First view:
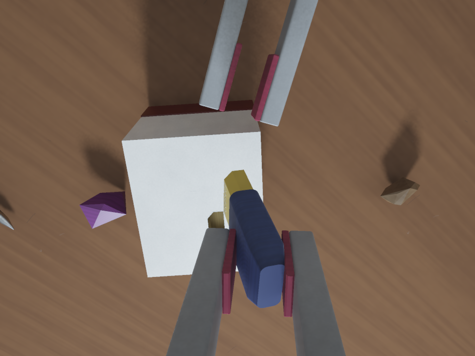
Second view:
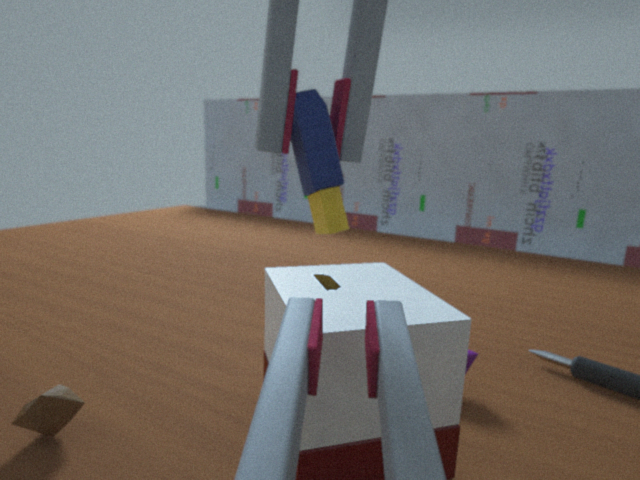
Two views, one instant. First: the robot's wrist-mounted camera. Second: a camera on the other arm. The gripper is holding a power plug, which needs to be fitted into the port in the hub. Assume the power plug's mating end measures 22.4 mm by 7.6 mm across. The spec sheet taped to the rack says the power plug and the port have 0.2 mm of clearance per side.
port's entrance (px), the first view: [216, 231]
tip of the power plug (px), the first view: [233, 194]
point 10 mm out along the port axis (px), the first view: [216, 242]
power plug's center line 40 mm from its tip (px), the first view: [264, 271]
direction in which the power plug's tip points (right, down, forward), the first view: [-0.25, -0.56, 0.79]
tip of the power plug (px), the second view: [332, 231]
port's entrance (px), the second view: [327, 281]
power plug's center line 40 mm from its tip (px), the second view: [305, 116]
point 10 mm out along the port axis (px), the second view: [328, 259]
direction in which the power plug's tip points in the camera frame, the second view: [0.23, 0.97, 0.07]
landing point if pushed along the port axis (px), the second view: [329, 312]
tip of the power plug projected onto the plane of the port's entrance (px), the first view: [232, 165]

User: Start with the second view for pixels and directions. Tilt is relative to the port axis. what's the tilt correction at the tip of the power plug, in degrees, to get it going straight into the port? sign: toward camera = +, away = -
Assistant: -8°

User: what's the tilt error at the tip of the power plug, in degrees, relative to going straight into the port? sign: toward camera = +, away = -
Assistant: +8°

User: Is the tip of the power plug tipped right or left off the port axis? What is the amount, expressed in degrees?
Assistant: right, 15°

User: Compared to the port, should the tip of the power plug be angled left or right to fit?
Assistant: Left.

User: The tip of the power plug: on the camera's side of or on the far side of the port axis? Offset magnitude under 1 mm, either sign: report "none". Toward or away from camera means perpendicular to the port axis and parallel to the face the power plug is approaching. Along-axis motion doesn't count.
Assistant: camera's side

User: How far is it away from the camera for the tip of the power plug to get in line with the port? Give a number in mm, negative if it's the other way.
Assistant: 36.3

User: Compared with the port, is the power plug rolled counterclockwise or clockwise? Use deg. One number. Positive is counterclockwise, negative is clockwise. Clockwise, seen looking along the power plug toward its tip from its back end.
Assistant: -4

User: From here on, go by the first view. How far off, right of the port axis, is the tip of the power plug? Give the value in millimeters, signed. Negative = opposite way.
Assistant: 6.9

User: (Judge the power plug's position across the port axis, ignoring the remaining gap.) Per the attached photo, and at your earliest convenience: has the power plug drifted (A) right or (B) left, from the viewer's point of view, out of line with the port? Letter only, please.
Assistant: A

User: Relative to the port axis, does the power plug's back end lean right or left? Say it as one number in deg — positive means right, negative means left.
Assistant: 13
